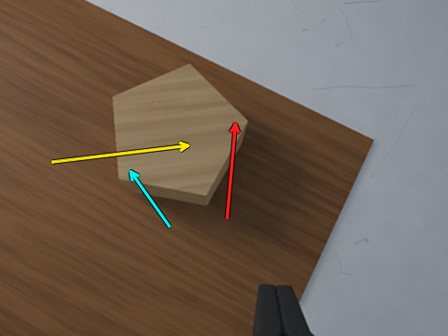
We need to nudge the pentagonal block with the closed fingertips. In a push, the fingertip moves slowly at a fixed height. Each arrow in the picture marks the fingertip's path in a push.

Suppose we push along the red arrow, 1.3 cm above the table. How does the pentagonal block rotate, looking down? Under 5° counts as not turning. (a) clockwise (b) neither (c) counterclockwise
c

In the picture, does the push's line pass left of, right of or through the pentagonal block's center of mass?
Right of it

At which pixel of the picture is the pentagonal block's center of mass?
[178, 141]

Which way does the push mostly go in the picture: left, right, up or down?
up

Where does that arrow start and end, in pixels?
From [227, 218] to [235, 124]
